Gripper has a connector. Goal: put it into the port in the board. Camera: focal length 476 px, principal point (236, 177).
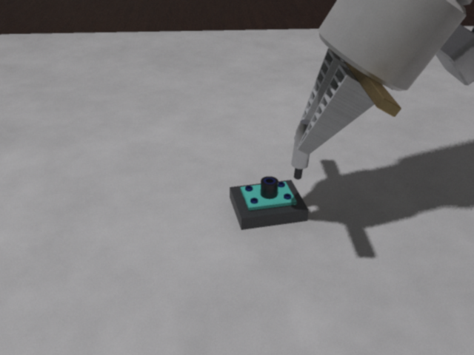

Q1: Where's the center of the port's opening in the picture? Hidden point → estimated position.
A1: (269, 180)
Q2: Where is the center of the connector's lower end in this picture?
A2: (297, 178)
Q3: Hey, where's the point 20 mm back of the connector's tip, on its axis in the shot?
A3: (301, 153)
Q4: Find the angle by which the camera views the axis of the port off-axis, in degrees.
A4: 57.1 degrees
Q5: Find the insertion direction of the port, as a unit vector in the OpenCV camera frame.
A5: [0.00, 0.84, 0.54]
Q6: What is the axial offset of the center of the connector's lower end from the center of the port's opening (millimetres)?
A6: 13 mm
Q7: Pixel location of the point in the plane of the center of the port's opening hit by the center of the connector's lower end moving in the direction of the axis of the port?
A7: (296, 193)
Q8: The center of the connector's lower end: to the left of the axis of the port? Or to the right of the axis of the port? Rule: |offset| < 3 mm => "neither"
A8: Right
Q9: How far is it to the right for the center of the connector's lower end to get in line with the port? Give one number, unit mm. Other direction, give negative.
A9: -20
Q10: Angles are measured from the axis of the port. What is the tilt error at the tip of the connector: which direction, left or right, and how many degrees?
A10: Left, 3.5°
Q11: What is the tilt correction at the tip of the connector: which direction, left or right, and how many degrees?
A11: Right, 3.5°
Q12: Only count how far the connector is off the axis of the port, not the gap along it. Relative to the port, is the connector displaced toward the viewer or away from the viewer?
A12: Toward the viewer
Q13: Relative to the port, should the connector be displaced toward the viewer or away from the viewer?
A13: Away from the viewer
